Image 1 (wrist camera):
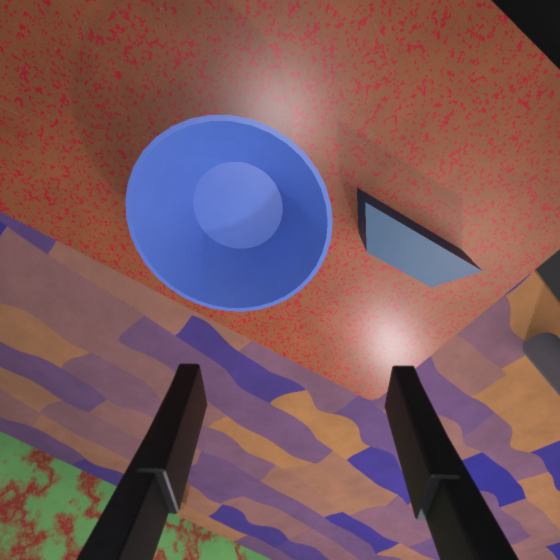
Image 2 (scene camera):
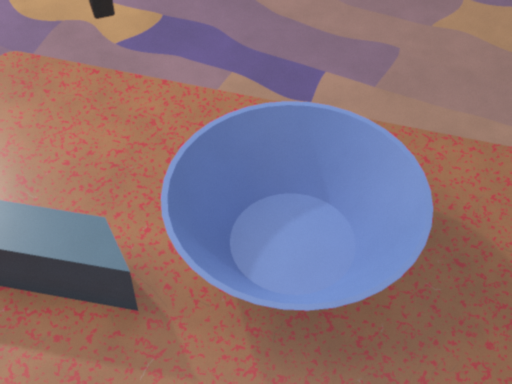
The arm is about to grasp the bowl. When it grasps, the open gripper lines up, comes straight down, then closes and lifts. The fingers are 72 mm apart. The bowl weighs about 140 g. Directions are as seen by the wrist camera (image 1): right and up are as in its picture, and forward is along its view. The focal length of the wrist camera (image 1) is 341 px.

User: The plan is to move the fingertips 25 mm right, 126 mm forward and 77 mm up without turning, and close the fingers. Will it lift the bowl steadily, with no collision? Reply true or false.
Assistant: false

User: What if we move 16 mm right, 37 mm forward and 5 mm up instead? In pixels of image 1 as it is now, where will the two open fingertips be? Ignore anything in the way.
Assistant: [251, 352] and [395, 353]

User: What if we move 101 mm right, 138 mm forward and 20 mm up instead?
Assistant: [369, 306] and [460, 306]

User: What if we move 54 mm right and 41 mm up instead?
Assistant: [339, 281] and [525, 281]

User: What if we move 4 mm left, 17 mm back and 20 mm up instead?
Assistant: [181, 341] and [392, 342]

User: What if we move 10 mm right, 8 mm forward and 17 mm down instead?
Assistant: [232, 419] and [406, 422]

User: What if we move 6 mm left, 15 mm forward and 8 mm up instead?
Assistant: [198, 356] and [363, 357]

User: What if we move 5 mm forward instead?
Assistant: [206, 381] and [383, 382]

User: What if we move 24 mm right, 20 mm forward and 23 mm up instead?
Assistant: [266, 320] and [426, 320]
